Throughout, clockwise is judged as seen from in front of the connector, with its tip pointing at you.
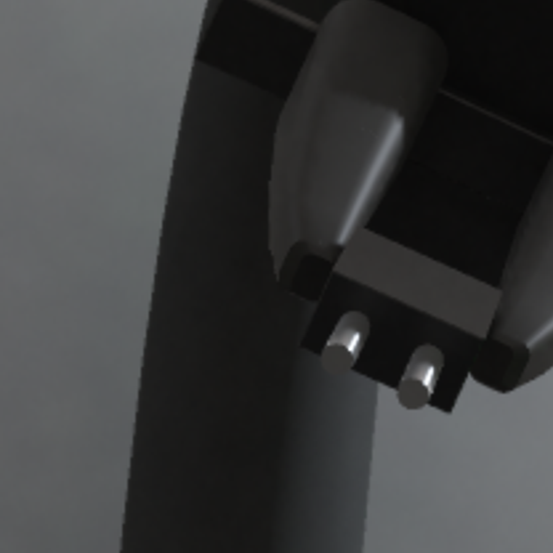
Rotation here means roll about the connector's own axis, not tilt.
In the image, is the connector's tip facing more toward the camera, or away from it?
Toward
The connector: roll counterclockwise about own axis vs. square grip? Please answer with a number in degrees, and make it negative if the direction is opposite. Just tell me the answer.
1
